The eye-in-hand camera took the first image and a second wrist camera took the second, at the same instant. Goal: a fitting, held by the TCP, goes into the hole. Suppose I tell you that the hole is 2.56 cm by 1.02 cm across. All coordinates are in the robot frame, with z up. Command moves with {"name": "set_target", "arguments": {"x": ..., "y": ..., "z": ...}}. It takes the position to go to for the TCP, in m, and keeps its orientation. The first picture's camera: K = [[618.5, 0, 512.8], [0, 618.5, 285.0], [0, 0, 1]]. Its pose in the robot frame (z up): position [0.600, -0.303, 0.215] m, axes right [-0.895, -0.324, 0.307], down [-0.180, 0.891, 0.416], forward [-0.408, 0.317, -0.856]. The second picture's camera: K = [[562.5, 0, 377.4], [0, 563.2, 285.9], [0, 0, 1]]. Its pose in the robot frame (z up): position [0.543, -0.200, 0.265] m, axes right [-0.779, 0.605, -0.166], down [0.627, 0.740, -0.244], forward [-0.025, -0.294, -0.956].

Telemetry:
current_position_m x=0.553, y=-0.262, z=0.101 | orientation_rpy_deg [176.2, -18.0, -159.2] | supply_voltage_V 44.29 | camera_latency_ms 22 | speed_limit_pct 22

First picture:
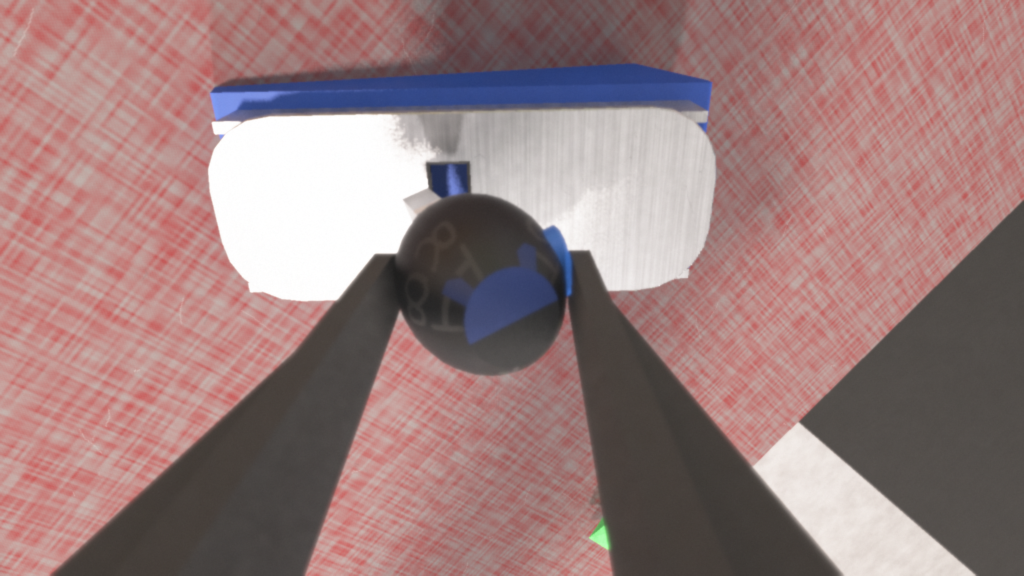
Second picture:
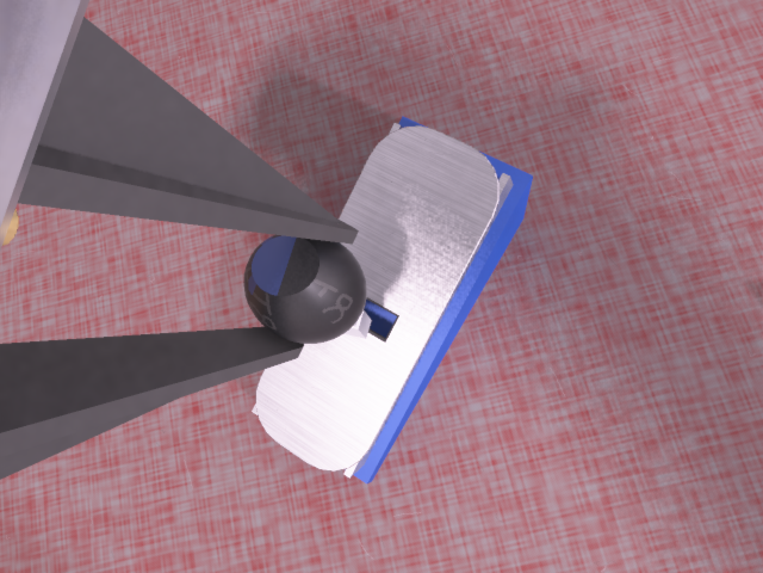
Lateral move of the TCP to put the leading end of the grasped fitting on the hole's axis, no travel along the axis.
{"name": "set_target", "arguments": {"x": 0.549, "y": -0.263, "z": 0.102}}
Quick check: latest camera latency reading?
22 ms
